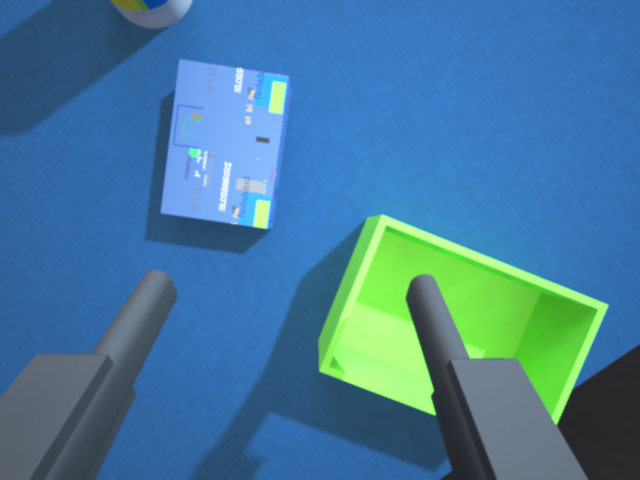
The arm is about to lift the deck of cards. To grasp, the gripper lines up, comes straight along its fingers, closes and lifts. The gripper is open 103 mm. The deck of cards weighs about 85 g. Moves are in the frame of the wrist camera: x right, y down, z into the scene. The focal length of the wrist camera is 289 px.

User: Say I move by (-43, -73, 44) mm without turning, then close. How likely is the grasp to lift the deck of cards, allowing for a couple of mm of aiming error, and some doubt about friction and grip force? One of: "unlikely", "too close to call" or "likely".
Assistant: too close to call

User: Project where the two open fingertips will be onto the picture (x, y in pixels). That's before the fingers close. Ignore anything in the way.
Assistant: (140, 151) and (313, 154)

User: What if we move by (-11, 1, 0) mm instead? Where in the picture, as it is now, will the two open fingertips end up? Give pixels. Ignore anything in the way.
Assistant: (150, 285) and (382, 289)

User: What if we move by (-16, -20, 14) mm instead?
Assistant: (156, 239) and (365, 243)

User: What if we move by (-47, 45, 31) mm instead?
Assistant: (119, 356) and (306, 358)

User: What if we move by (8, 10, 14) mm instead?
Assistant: (206, 300) and (415, 303)

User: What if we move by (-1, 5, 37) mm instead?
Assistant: (205, 282) and (385, 285)

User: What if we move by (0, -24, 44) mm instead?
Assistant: (212, 232) and (384, 235)

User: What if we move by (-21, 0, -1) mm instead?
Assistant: (125, 284) and (360, 288)

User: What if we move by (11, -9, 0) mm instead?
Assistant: (201, 265) and (432, 268)
